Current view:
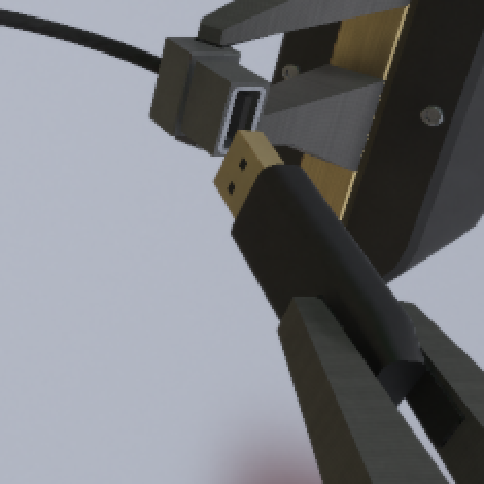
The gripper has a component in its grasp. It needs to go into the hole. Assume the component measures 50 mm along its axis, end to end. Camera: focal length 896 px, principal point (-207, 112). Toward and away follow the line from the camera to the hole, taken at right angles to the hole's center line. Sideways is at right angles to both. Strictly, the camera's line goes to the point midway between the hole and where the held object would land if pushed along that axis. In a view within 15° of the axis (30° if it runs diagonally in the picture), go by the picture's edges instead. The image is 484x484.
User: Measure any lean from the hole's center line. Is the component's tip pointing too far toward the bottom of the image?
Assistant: No

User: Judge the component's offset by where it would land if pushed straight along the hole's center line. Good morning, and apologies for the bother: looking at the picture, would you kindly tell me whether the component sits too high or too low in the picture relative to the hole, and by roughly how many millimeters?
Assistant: Too low, by 6 mm

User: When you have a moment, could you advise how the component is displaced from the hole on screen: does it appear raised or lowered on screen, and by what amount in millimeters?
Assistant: Lowered, 6 mm

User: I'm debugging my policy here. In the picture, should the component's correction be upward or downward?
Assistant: Upward

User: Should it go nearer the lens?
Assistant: No
